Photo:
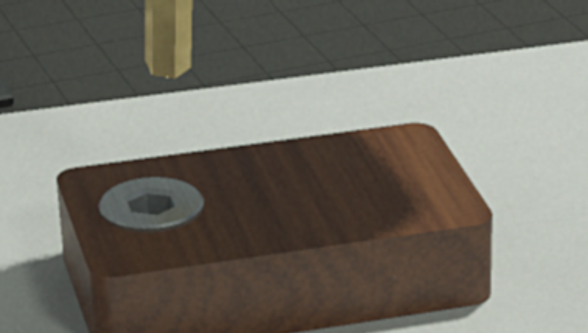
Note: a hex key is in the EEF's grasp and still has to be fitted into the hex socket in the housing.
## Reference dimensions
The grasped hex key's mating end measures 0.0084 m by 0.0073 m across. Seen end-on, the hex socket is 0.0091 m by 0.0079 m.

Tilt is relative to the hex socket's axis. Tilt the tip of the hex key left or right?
Right
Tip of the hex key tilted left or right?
Left
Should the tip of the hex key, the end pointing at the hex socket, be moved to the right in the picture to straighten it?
Yes
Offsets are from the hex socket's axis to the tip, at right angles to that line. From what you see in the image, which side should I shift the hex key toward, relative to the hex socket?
The left
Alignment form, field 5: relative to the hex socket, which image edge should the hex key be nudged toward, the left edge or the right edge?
Left edge
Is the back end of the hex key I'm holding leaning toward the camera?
Yes.
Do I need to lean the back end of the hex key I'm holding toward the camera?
No.
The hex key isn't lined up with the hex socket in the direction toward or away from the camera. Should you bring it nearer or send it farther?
Nearer
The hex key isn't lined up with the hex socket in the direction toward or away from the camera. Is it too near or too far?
Too far
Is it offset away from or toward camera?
Away
